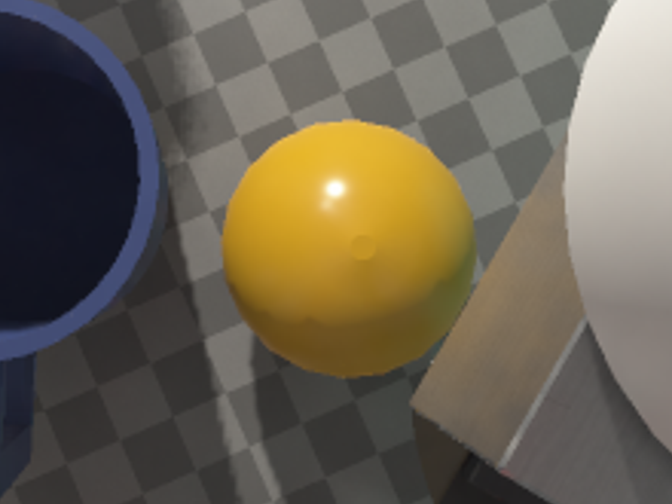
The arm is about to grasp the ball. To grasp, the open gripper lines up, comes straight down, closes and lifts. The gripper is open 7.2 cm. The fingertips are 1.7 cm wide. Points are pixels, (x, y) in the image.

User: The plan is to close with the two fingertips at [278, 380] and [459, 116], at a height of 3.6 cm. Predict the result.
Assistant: It's held firmly, and lifts cleanly.
